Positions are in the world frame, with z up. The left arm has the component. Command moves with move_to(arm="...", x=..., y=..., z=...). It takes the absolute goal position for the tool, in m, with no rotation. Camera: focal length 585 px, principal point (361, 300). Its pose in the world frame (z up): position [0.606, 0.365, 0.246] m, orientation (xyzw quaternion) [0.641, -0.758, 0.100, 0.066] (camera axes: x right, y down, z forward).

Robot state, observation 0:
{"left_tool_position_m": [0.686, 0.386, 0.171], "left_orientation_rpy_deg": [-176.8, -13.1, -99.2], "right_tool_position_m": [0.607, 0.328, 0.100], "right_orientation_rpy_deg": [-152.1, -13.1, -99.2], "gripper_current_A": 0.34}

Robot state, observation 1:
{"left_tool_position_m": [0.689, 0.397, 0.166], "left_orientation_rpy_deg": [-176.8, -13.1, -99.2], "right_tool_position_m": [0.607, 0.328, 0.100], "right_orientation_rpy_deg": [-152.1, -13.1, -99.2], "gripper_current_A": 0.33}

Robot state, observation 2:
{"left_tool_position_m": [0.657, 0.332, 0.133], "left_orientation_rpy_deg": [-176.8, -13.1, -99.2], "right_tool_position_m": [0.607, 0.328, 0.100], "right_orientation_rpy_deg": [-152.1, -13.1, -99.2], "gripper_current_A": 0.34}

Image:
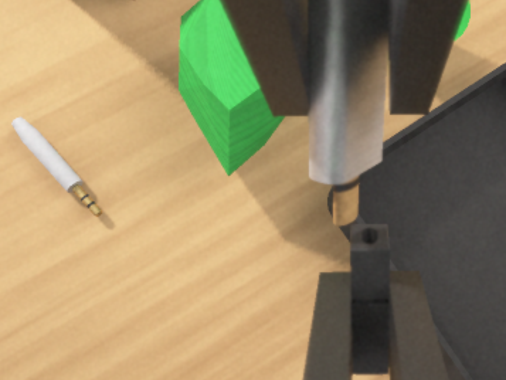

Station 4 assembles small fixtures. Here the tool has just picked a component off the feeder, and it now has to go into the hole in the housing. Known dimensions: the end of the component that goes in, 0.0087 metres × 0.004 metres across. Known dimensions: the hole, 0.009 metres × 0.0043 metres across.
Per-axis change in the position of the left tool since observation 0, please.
[-0.029, -0.054, -0.038]
